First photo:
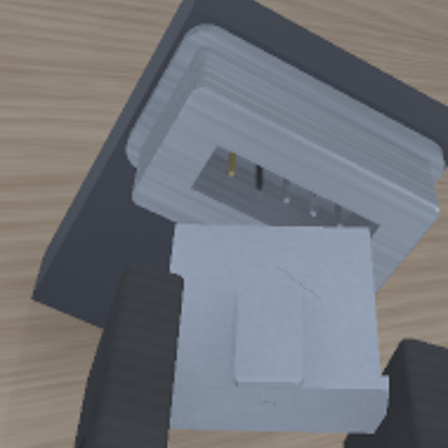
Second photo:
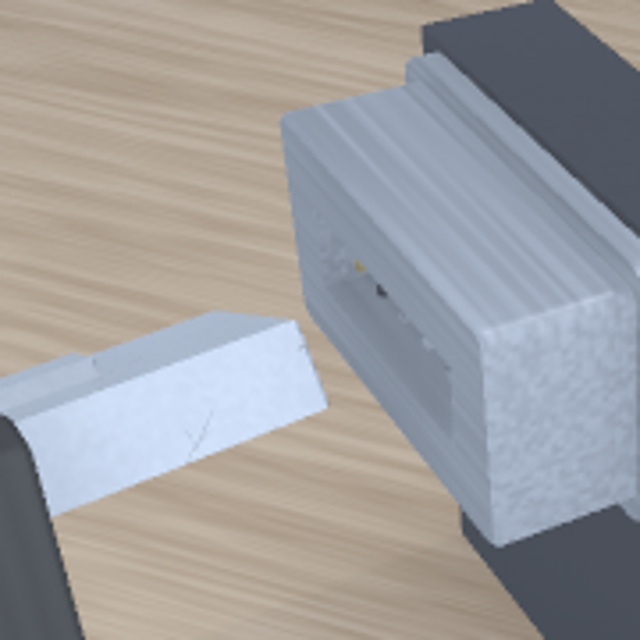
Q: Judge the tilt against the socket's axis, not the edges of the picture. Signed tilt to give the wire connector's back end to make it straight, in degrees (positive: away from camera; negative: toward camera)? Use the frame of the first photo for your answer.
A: -4°

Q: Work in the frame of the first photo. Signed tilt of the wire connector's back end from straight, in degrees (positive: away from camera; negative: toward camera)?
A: +4°

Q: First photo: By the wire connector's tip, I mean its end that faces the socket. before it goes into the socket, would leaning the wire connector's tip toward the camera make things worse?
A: yes

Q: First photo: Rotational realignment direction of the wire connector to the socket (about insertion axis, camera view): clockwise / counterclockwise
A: clockwise

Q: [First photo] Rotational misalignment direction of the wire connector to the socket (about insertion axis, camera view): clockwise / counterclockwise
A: counterclockwise

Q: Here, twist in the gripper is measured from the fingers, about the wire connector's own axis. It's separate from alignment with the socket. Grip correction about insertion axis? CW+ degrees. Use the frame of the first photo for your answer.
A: +19°

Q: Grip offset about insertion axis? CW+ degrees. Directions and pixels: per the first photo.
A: -19°

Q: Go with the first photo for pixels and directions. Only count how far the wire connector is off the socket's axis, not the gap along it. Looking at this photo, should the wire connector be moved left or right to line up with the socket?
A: It should be moved right.

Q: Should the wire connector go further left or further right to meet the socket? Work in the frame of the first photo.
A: right
